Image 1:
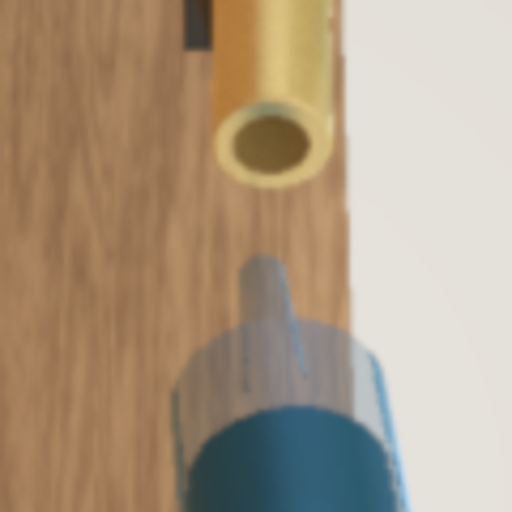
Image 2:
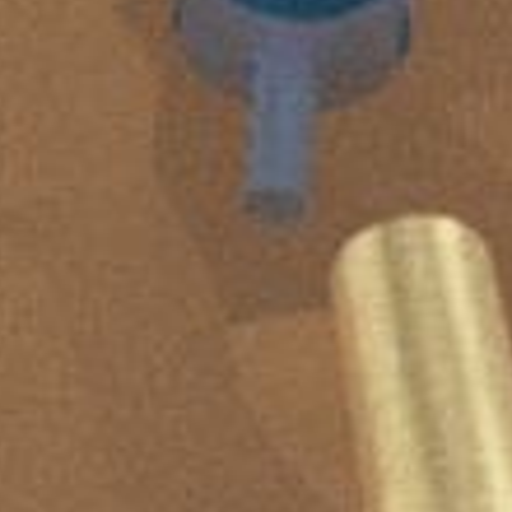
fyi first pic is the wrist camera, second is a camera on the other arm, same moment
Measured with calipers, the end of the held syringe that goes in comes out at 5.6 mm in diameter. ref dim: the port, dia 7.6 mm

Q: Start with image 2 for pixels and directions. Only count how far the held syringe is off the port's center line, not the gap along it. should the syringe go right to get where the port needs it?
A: yes
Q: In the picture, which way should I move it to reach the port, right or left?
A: right
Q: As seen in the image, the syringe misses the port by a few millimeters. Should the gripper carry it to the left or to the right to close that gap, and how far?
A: To the right, 9.3 mm
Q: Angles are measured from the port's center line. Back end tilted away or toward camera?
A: toward
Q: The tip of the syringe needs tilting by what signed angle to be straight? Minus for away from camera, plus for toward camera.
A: +3°
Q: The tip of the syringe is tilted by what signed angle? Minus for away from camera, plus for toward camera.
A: -3°
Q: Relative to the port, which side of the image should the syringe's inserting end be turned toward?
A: Right
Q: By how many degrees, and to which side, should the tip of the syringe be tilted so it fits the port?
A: 10° to the right
